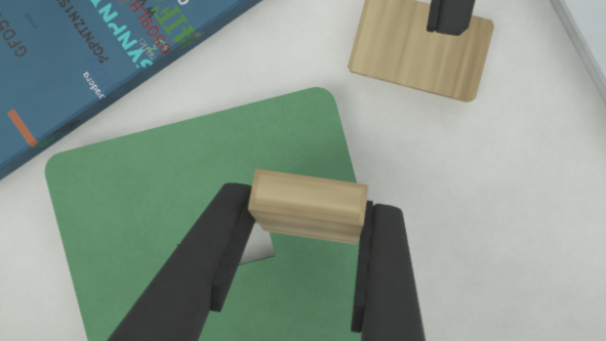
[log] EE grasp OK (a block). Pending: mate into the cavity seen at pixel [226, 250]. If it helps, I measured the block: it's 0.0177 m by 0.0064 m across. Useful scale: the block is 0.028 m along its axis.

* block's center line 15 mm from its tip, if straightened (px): (309, 235)
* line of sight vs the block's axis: 8 deg

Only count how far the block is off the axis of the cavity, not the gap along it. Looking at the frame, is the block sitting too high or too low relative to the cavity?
Too high

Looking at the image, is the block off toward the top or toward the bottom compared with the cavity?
It's off toward the top of the image.

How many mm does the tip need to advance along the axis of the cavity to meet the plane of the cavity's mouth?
Unclear when looking along the axis: roughly 0 to 13 mm. A look from the side would settle it.
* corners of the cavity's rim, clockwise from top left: (176, 243), (266, 220), (275, 256), (186, 279)

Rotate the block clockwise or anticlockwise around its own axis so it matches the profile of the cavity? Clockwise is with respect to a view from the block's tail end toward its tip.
anticlockwise

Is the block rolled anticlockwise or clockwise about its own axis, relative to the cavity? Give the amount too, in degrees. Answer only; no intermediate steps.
23 deg clockwise
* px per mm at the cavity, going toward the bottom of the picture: 4.9
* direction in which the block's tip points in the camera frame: [-0.03, 0.29, 0.96]

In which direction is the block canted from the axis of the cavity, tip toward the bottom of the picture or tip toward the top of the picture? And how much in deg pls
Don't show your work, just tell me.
17 deg down

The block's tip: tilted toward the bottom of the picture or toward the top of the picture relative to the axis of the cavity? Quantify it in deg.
17 deg down
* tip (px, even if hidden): (313, 221)

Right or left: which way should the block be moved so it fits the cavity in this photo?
left

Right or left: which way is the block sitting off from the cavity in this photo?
right
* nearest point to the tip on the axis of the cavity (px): (218, 259)
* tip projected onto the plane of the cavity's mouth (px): (315, 214)
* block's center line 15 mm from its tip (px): (310, 209)

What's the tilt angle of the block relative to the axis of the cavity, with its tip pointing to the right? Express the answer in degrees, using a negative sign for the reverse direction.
-1
